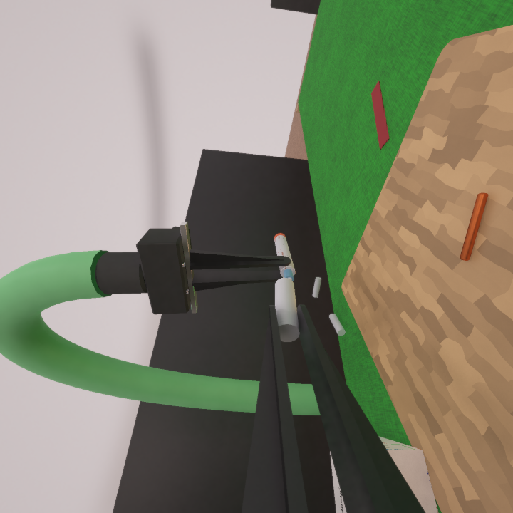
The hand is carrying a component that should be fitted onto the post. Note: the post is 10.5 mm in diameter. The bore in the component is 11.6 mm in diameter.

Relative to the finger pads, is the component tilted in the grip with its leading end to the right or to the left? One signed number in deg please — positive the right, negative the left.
4
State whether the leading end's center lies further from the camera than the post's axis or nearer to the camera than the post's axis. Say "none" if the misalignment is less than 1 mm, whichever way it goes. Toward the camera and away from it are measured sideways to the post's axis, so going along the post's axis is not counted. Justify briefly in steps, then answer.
Leading end at (284, 285), post at (290, 284)
Gap along the axis ≈ 52.9 mm
Pushed straight on, it lands at (278, 254)
Its miss has a component of 31.3 px nearer to the camera
Scale that way ≈ 0.84 px/mm
Offset = 31.3 / 0.84 = 37.3 mm
Answer: Nearer
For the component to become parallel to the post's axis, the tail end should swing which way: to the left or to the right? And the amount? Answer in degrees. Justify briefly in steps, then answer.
Leading end at (284, 285)
50 mm back along its center line: (287, 333)
If it were straight, that would be at (293, 333)
The difference has a component of 6.3 px to the left
At about 1.69 px/mm, that's 6.3 / 1.69 = 3.7 mm
Its tail end leans asin(3.7 / 50) = 4° that way, so its leading end points to the right
Answer: 4° right
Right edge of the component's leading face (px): (293, 283)
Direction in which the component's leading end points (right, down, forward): [0.07, -0.48, 0.87]
